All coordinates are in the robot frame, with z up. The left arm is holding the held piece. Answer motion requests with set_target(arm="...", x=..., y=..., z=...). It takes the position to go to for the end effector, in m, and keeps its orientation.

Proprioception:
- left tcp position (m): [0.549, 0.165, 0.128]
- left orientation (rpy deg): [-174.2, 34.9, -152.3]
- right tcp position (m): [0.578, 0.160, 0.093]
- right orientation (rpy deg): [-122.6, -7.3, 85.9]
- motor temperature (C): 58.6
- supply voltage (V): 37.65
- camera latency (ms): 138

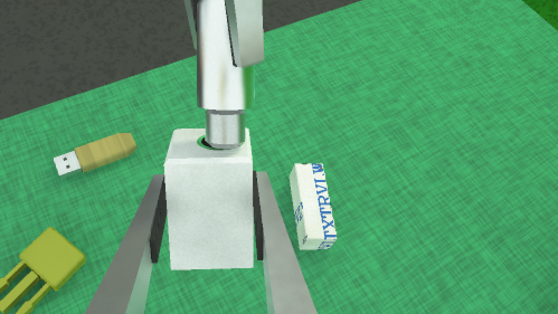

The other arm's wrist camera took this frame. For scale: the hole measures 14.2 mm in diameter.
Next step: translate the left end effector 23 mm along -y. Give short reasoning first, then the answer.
Now at [0.549, 0.165, 0.128]
Move by [0.000, -0.023, 0.000]
x: 0.549 + 0.000 = 0.549
y: 0.165 - 0.023 = 0.142
z: 0.128 + 0.000 = 0.128
Answer: set_target(arm="left", x=0.549, y=0.142, z=0.128)
